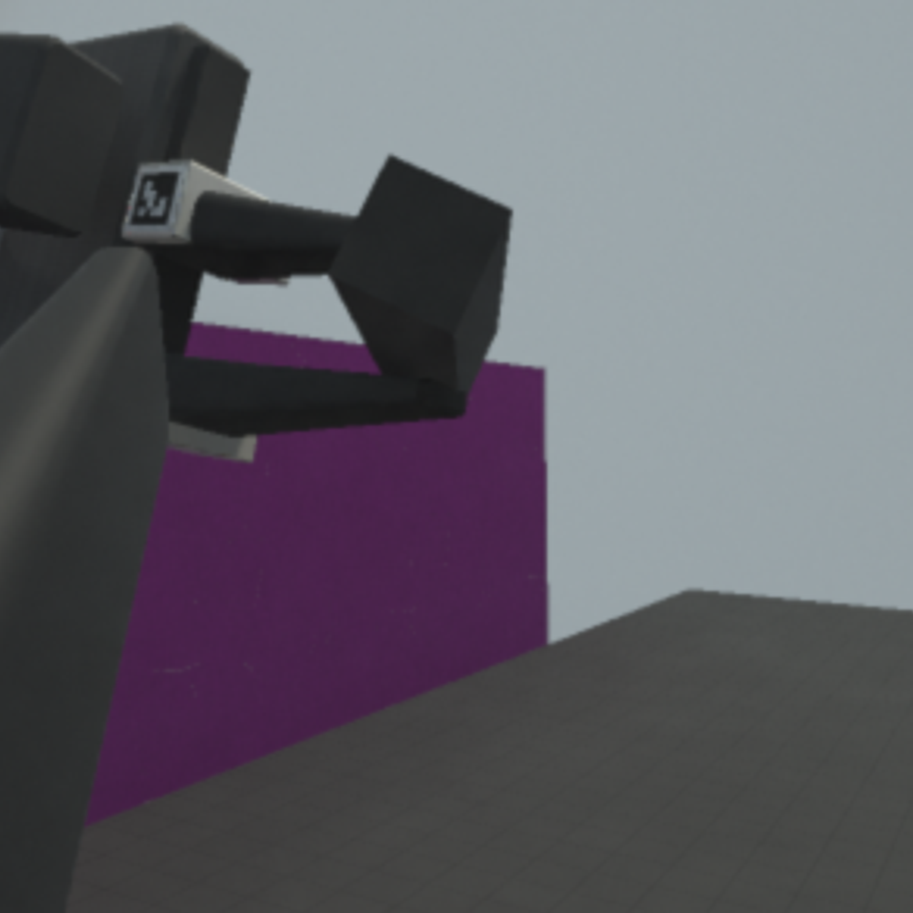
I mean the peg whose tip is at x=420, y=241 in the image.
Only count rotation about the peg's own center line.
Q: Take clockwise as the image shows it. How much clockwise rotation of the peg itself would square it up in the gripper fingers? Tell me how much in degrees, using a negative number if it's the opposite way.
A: -16.5

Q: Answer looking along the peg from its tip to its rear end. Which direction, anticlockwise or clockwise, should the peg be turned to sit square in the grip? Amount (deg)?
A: Anticlockwise, 16.5°

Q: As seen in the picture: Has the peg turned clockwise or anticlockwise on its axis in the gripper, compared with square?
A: Clockwise
